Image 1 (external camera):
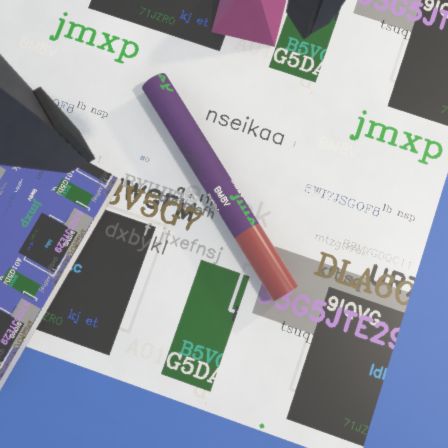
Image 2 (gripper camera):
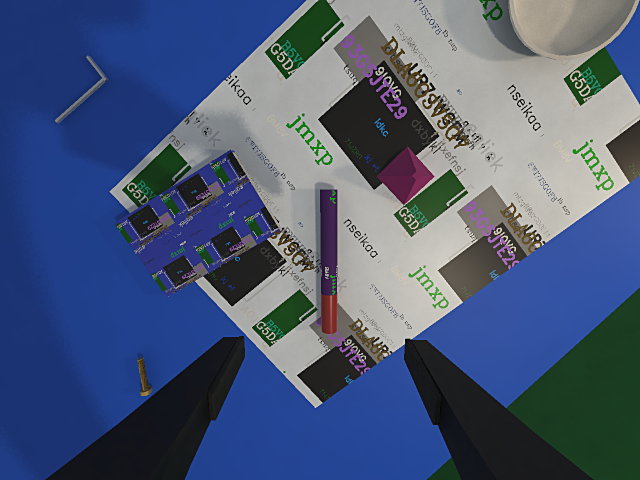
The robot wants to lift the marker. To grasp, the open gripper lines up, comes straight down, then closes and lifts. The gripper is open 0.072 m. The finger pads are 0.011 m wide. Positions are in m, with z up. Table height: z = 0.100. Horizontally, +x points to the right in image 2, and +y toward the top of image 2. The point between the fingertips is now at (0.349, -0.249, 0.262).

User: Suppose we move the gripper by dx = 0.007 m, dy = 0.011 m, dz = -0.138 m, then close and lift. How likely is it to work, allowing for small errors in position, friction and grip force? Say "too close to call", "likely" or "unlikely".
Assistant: unlikely

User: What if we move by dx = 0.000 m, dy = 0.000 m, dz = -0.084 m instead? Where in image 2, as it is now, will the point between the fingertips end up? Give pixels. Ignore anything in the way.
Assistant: (324, 284)

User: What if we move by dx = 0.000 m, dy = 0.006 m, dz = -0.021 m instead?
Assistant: (324, 315)

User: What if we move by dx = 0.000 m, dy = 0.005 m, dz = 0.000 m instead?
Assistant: (323, 338)

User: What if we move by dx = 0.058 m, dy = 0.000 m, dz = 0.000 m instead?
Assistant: (454, 348)

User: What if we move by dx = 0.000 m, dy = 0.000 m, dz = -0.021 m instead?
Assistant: (324, 325)

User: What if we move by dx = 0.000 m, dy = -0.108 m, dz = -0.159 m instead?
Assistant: (324, 358)

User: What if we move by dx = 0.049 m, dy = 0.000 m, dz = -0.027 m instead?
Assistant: (416, 320)

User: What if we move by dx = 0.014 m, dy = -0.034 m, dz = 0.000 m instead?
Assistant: (353, 413)
